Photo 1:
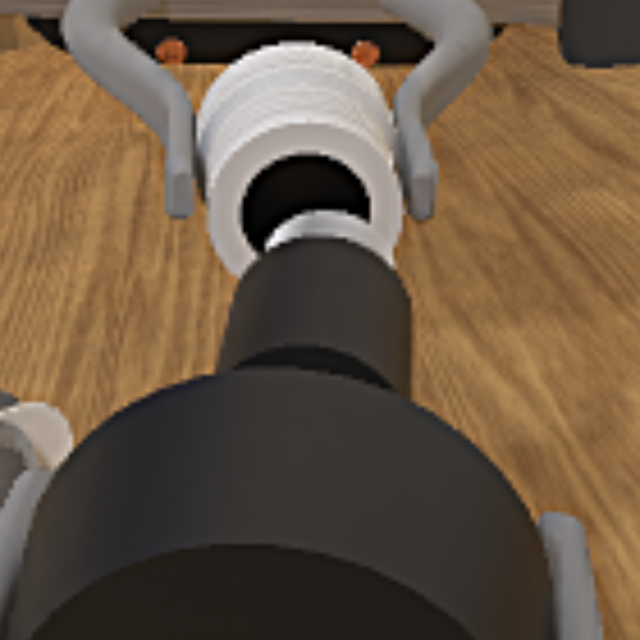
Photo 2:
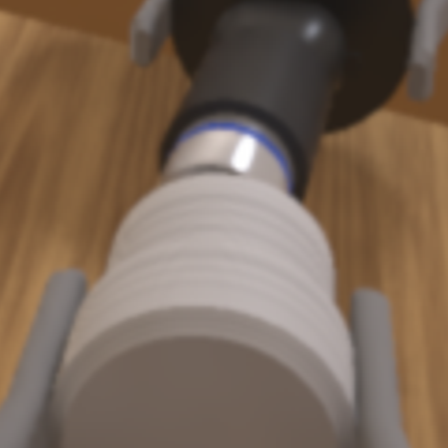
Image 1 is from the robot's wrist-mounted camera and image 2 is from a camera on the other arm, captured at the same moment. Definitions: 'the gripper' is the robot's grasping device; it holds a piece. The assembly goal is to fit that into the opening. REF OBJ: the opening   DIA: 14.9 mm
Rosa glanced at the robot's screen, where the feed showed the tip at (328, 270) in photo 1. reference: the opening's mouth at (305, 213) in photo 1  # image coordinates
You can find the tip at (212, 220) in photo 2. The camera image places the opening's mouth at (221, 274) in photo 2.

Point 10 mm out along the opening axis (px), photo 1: (311, 255)
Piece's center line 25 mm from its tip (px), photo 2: (255, 111)
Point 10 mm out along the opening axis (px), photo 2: (228, 218)
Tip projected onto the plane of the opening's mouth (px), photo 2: (203, 282)
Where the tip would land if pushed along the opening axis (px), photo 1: (320, 222)
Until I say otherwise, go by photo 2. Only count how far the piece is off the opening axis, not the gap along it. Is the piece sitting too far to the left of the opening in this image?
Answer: Yes
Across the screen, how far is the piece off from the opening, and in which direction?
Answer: 2 mm to the left
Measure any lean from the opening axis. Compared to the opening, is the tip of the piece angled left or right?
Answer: Left.
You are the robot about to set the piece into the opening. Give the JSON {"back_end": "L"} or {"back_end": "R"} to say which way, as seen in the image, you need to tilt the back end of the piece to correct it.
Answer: {"back_end": "L"}
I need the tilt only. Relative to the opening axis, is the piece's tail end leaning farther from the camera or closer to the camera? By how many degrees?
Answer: 2 deg closer
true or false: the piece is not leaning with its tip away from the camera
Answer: false
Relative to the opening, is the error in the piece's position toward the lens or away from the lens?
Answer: Away from the lens
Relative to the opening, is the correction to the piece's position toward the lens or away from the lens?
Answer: Toward the lens
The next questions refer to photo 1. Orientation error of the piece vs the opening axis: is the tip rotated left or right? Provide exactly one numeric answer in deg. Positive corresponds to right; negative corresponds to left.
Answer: +8
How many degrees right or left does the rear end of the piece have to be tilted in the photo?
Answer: 8° right.
